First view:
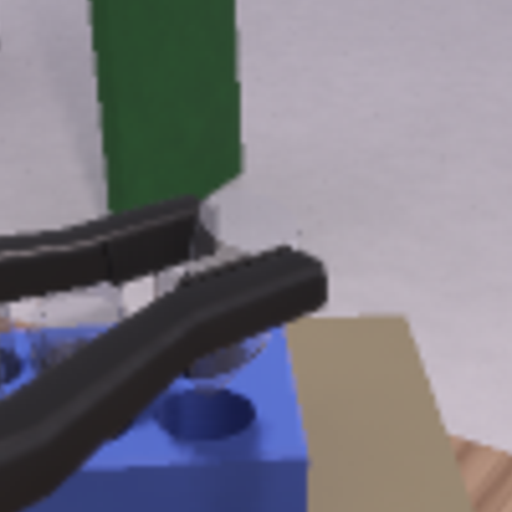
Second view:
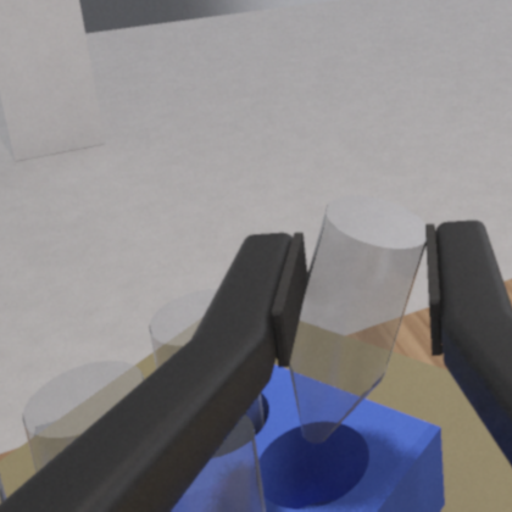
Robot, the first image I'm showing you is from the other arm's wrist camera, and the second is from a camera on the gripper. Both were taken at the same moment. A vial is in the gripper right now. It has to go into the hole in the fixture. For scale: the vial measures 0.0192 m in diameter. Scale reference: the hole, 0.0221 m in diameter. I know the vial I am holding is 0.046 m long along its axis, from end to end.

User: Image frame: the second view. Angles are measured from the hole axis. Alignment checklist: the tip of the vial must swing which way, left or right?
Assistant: right
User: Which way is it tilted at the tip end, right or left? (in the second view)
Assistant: left
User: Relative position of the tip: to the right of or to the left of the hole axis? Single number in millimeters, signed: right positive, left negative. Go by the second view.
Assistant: 1
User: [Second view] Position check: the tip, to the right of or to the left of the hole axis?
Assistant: Right
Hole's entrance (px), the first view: (205,413)
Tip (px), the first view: (205,388)
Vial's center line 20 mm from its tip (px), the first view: (223,320)
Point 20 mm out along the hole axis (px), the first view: (201,332)
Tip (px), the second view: (314,434)
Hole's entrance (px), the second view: (312,462)
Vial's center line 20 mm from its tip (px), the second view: (340,346)
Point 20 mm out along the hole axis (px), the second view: (303,376)
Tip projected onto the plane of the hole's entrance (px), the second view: (317,462)
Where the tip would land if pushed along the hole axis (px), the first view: (206,415)
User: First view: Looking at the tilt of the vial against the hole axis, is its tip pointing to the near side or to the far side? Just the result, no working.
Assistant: Far side
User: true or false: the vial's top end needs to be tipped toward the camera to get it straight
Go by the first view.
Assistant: false
